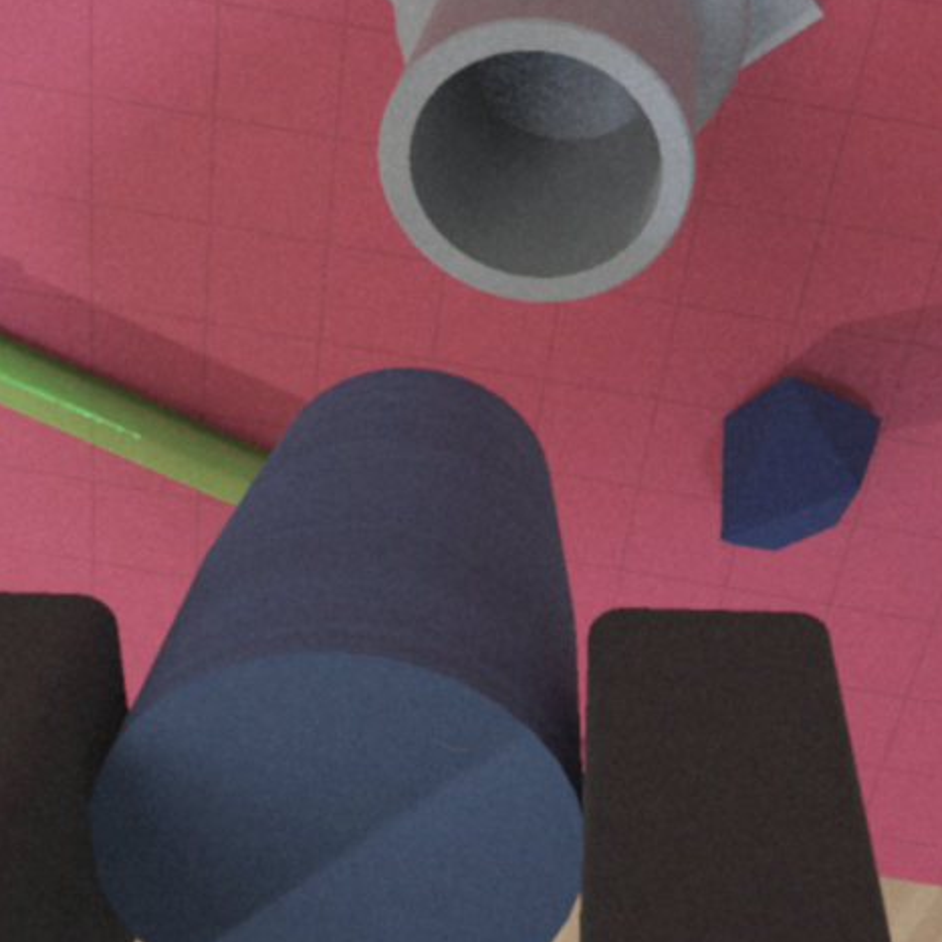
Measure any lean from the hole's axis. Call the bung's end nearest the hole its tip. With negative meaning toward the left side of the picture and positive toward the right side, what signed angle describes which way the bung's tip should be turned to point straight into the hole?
+3°
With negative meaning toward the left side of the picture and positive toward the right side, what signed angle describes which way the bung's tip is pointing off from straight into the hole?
-3°
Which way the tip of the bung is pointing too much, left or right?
It points too much to the left.
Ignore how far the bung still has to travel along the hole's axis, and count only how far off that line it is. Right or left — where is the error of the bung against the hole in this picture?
Left
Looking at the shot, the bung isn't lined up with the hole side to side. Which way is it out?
Left
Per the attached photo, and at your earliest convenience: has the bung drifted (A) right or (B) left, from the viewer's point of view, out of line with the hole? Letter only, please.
B
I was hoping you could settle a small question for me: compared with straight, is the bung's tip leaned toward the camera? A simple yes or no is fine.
No
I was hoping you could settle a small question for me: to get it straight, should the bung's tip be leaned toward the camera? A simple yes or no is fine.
Yes
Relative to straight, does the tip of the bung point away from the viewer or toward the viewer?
away
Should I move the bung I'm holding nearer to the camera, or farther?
I should move it nearer.
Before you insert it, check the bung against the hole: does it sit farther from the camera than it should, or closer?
Farther
